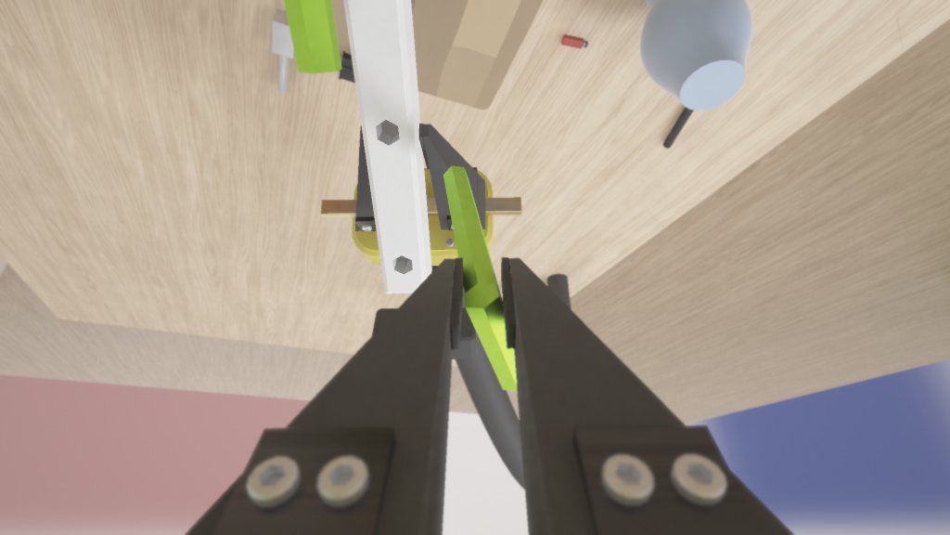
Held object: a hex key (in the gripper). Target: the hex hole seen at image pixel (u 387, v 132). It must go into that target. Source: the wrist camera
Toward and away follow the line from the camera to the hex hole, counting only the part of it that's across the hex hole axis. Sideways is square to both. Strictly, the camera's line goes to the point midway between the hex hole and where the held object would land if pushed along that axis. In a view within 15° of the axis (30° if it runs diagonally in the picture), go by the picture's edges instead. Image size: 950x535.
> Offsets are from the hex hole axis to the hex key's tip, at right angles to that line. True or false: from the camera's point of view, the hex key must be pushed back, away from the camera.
False
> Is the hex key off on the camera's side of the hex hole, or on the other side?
the other side
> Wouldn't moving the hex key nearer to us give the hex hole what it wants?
Yes
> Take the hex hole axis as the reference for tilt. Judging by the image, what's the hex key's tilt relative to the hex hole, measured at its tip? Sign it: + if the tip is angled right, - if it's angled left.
-9.0°
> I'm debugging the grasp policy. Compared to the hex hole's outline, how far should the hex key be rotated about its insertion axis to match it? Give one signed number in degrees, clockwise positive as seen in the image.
17.4°
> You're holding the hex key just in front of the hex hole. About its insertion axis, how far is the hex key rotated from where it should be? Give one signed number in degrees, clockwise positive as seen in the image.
-17.4°
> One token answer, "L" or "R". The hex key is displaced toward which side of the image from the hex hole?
R
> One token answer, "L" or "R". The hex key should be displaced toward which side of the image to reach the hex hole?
L
